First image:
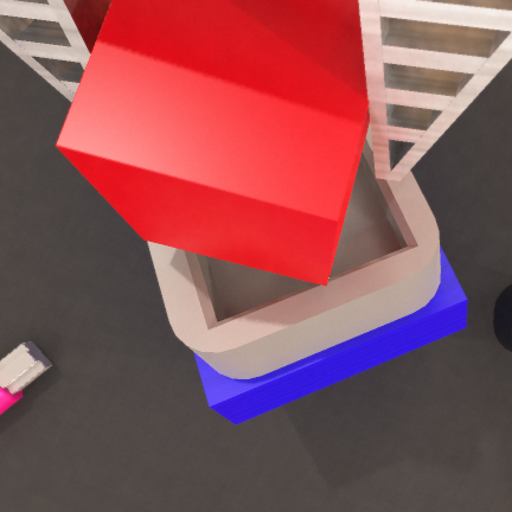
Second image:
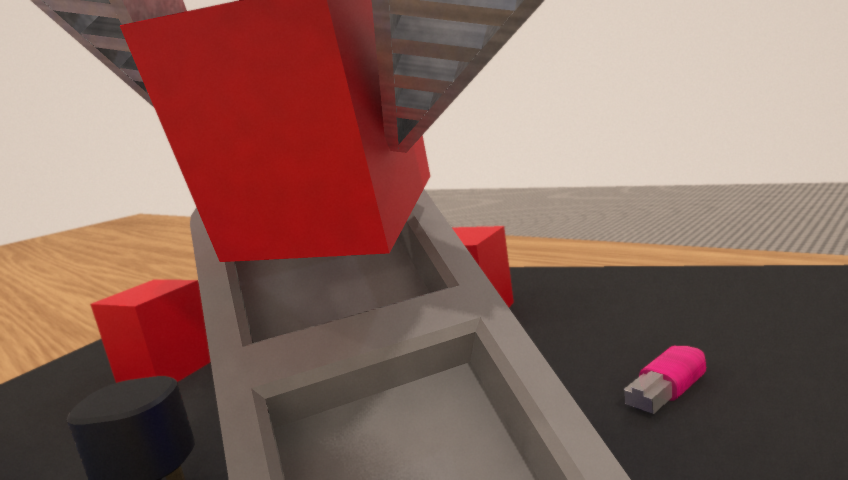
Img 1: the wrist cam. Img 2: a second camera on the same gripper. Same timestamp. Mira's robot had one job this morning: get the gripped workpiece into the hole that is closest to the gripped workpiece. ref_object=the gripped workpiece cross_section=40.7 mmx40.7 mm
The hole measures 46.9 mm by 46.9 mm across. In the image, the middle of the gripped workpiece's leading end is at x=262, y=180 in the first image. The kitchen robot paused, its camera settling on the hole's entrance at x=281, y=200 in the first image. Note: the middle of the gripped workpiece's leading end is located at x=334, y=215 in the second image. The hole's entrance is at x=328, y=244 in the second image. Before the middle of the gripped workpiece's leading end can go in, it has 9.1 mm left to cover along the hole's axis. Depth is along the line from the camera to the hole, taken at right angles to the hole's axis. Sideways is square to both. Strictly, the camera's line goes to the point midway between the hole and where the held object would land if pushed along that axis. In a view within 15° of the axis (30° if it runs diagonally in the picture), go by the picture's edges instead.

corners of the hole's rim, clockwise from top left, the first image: x=166, y=162, x=338, y=99, x=407, y=242, x=214, y=319
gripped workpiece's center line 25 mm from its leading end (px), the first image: x=253, y=134
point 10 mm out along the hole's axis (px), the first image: x=270, y=177
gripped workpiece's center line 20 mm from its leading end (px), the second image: x=311, y=138
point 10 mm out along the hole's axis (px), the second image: x=325, y=213
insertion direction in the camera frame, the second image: [-0.05, 0.75, 0.66]
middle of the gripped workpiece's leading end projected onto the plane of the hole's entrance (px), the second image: x=336, y=243
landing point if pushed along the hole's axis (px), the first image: x=272, y=202
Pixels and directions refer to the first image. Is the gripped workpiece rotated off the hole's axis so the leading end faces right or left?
left
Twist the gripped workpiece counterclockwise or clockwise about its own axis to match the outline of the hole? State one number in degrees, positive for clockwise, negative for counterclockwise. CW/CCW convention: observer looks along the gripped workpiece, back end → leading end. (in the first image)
-35
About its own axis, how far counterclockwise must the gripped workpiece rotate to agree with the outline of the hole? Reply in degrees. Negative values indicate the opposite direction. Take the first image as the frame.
35
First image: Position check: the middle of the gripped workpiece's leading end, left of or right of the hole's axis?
left
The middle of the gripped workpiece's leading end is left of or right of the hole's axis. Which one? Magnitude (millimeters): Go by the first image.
2.1 mm left
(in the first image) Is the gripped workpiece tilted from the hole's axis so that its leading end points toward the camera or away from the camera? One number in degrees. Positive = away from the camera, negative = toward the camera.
18
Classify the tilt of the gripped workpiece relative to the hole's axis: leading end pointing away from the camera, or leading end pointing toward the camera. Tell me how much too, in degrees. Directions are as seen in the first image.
18° away
